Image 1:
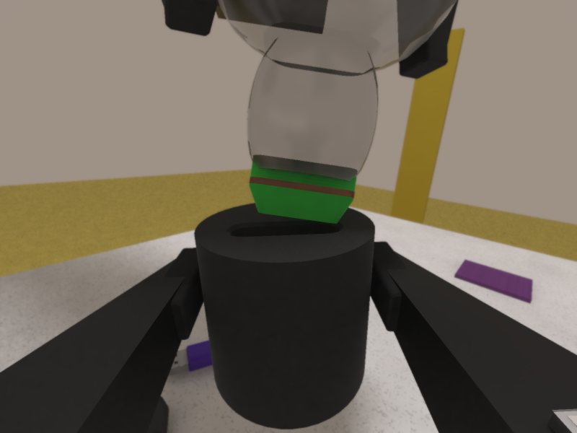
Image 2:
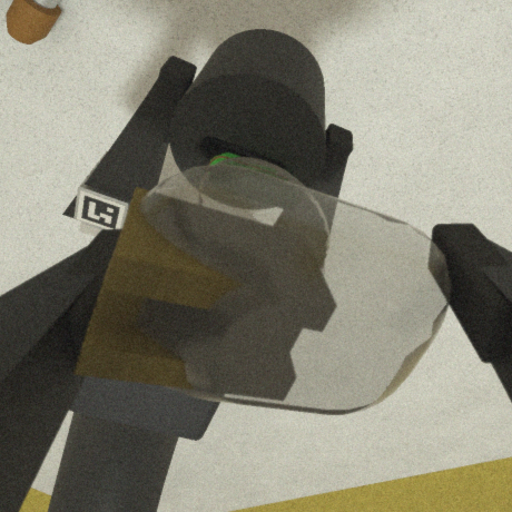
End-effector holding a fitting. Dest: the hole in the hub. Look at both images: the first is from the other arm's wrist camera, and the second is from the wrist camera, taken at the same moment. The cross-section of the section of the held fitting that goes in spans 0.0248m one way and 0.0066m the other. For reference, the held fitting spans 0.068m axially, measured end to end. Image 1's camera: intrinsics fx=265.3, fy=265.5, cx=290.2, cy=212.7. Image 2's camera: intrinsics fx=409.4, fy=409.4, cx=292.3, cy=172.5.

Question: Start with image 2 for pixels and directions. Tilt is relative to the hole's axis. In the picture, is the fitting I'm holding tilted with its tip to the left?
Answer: Yes
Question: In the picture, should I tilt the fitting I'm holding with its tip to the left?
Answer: No
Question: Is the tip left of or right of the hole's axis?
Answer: right
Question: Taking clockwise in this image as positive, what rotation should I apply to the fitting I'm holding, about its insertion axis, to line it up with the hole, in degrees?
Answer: -3°
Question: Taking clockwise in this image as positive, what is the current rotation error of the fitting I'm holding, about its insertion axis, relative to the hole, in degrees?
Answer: +3°
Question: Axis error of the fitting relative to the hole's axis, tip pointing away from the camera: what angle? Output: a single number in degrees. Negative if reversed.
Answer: +15
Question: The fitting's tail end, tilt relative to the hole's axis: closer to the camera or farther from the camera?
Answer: closer
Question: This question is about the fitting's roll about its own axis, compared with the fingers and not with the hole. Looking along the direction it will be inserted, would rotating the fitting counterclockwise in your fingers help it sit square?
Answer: Yes
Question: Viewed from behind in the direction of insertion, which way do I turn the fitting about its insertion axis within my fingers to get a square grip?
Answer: Anticlockwise
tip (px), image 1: (297, 218)
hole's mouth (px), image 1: (285, 227)
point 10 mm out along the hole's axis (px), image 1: (284, 186)
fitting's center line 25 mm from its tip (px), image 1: (312, 112)
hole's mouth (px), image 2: (242, 161)
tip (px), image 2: (250, 169)
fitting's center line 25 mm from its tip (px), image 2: (264, 211)
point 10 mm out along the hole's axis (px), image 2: (236, 181)
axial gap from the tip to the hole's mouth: 2.3 mm
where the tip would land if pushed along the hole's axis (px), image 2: (251, 164)
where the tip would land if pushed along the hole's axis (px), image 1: (297, 227)
